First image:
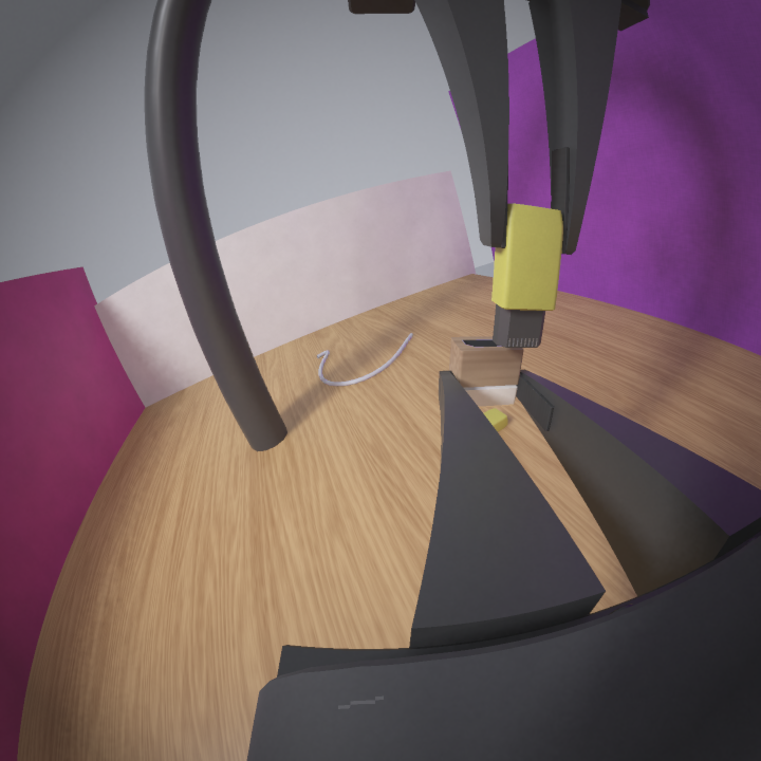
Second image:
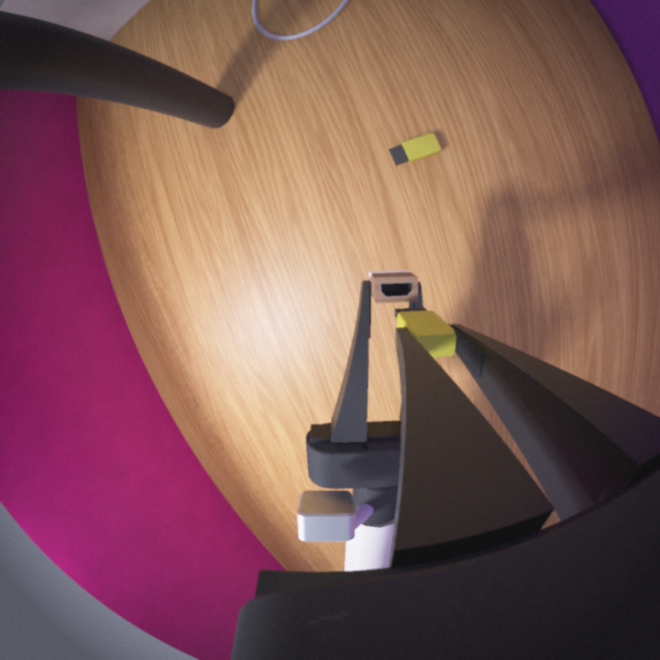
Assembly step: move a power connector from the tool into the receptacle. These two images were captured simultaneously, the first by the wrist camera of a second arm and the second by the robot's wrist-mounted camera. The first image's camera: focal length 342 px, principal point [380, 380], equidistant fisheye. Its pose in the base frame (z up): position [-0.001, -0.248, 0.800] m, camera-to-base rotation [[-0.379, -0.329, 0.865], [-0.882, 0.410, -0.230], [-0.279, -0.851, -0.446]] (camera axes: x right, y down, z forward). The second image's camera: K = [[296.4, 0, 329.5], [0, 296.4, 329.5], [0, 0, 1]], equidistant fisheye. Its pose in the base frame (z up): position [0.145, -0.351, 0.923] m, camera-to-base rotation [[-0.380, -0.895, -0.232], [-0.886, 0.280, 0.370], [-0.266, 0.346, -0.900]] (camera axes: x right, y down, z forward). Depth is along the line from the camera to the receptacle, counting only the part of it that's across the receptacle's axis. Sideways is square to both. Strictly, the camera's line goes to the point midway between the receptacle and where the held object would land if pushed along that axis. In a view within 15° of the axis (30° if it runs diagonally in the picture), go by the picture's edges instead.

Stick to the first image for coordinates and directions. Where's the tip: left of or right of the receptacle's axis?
Right
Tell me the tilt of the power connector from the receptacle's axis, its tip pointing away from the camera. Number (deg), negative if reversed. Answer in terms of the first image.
0
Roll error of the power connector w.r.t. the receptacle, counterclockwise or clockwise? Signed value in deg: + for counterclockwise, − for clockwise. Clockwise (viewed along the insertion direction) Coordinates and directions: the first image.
0
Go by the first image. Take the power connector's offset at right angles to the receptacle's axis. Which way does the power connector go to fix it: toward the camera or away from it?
Away from the camera, 10.4 mm.
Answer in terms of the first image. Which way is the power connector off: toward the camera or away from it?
Toward the camera, 10.4 mm.
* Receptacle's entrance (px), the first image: [487, 343]
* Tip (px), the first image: [518, 344]
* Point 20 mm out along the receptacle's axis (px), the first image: [491, 297]
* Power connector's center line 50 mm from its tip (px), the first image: [530, 214]
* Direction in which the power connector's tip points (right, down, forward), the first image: [0.02, 0.89, 0.45]
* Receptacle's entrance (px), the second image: [396, 289]
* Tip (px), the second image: [409, 313]
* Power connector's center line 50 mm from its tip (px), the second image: [434, 344]
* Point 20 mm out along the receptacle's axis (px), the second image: [404, 297]
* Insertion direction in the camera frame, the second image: [0.00, -0.34, 0.94]
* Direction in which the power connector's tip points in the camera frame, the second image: [0.00, -0.34, 0.94]
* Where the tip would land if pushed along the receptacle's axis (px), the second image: [407, 311]
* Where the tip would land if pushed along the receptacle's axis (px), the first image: [516, 356]
